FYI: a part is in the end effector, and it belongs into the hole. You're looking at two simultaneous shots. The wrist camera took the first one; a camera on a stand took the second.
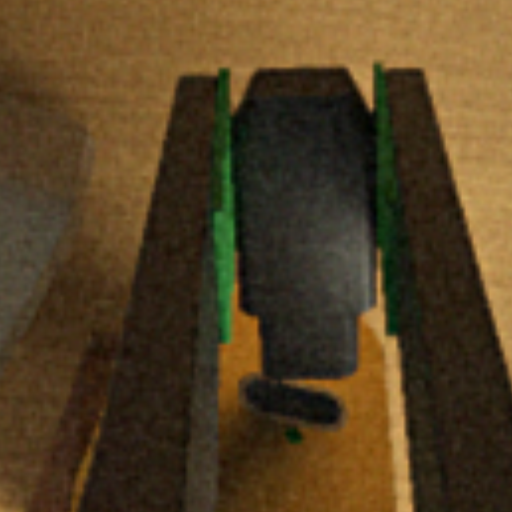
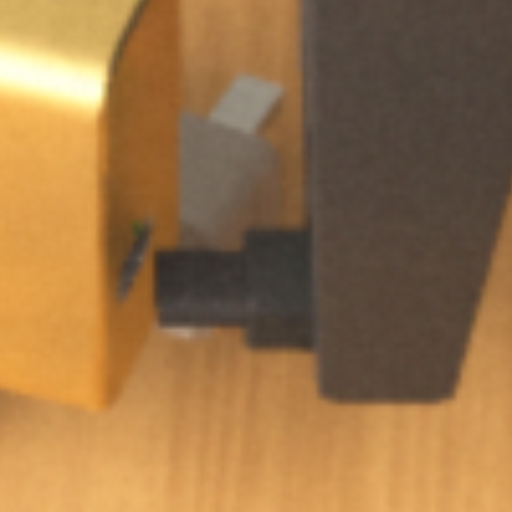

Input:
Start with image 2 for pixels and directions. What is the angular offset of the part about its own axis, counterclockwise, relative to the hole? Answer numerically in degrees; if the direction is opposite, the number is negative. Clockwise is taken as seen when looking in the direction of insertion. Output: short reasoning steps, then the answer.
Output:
Across its tip, its midline runs from (154, 301) to (156, 273)
Matched to the hole, that would run from (154, 301) to (156, 273)
So it's rolled about 0°
Final answer: 0

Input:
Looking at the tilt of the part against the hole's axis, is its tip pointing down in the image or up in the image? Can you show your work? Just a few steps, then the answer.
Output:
Tip at (155, 287)
10 mm back along its center line: (239, 288)
If it were straight, that would be at (235, 306)
The difference has a component of 18.0 px up in the image
At about 8.39 px/mm, that's 18.0 / 8.39 = 2.1 mm
Its rear end leans asin(2.1 / 10) = 12° that way, so its tip points down in the image
Final answer: down

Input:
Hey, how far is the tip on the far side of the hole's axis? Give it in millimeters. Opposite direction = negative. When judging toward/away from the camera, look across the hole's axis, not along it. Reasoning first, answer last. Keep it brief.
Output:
Image 2: tip at (155, 287), hole at (135, 259)
Image 1: tip at (309, 367), hole at (293, 402)
Let g be the gap along the axis, d the offset away from image 2's camera, and s the offset downward in image 2
s ≈ 2.7 mm
In image 2 it looks 3.1 mm out along the axis: 0.97 g + 0.22 d = 3.1
In image 1 it looks 0.0 mm across the axis (right is positive): -0.89 d + 0.45 s = 0.0
Solving: g = 2.9 mm, d = 1.4 mm
Final answer: 1.4

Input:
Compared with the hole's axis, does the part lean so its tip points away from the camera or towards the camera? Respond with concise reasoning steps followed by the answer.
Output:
If it were straight, the part would be seen about 77° from end-on
It's seen about 93° from end-on
Its rear end leans 93 - 77 = 16° away from the camera, so its tip points towards the camera
Final answer: towards
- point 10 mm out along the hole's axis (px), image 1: (322, 339)
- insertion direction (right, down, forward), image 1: [-0.34, 0.78, 0.52]
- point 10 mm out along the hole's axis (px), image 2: (215, 277)
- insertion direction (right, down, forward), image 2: [-0.96, -0.22, 0.17]
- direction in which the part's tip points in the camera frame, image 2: [-0.99, -0.02, -0.11]
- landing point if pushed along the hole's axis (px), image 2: (132, 282)
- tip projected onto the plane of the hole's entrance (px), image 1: (301, 385)
